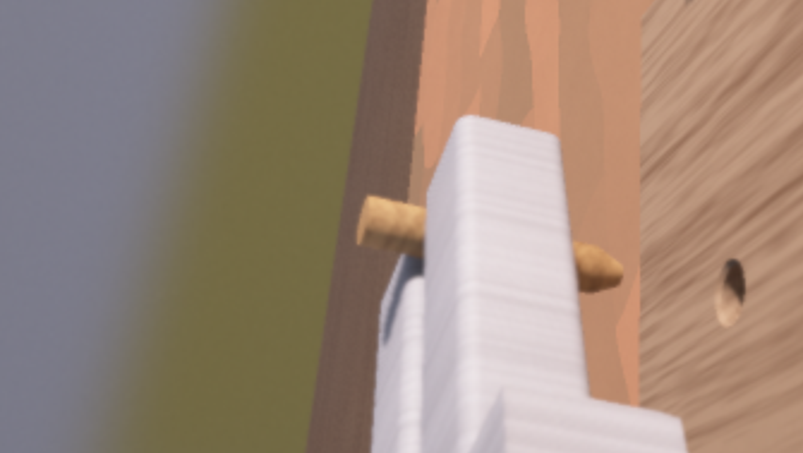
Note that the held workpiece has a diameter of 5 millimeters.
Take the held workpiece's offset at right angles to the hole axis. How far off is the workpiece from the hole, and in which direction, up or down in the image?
0.7 mm down
